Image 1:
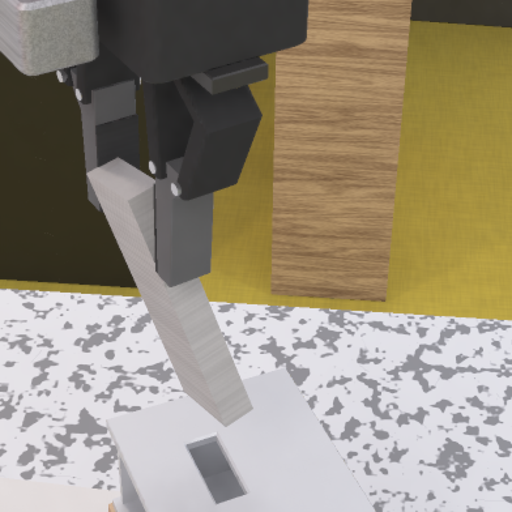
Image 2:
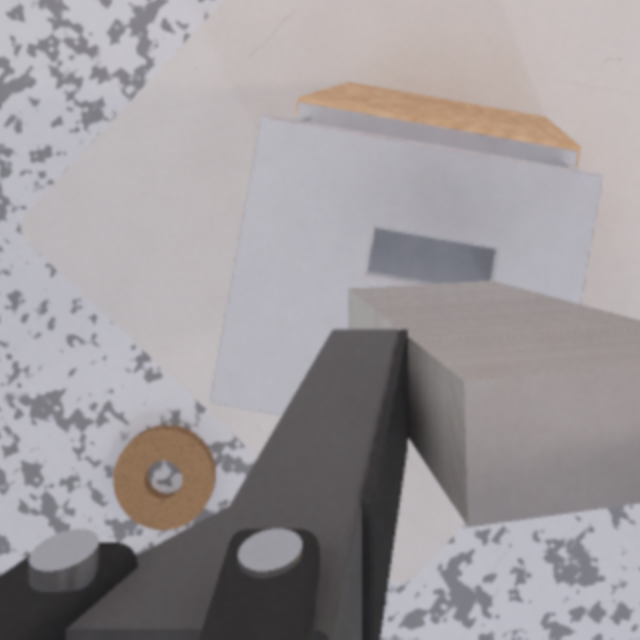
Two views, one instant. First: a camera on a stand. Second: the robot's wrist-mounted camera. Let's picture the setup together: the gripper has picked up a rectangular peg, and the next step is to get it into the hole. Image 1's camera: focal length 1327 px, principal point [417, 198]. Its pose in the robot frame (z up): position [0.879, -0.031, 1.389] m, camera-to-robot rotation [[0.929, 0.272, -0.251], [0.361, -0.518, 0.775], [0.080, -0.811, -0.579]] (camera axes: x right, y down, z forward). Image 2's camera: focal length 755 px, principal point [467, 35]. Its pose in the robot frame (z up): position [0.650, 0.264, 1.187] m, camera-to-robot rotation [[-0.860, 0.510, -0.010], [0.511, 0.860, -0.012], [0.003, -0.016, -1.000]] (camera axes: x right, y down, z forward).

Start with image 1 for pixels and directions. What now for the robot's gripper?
Swing the rectangular peg's tail end 18 deg right and 7 deg to the near side, pivoting on its tip. Twist it 10 deg clockwise, as seen from its tail end. Shift the rectangular peg 1.0 mm left. Then slide it straight in.
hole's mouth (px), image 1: [216, 467]
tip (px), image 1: [218, 400]
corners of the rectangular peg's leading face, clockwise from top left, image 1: [184, 391], [210, 374], [253, 409], [225, 427]
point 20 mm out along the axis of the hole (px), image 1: [215, 433]
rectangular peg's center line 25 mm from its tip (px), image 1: [197, 352]
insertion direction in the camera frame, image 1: [-0.08, 0.81, 0.58]
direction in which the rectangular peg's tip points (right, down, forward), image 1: [0.25, 0.83, 0.51]
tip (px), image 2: [423, 313]
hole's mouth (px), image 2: [431, 262]
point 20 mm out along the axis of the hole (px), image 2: [427, 284]
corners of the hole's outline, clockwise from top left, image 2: [373, 228], [496, 250], [488, 297], [365, 275]
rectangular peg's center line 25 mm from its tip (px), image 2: [447, 327]
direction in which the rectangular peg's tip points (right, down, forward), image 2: [-0.26, 0.23, 0.94]
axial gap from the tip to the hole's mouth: 38.6 mm
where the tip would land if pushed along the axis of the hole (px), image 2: [430, 266]
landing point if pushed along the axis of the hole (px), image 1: [218, 466]
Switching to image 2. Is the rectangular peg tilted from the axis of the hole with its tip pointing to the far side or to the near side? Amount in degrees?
far side, 15 deg
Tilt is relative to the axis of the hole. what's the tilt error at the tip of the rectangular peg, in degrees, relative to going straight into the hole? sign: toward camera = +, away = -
-15°
